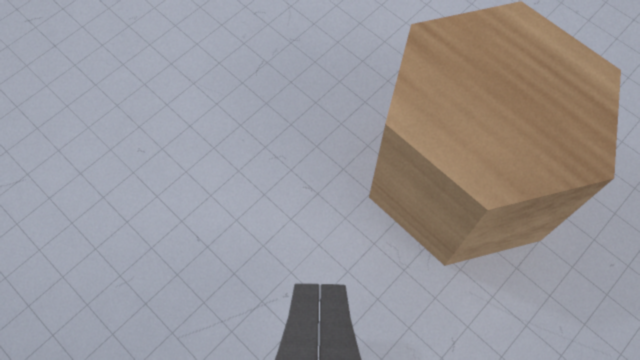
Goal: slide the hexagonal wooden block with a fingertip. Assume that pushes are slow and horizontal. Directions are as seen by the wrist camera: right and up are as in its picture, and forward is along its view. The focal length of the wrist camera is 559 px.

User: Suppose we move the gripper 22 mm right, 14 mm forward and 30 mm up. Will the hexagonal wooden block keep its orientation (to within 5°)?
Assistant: No
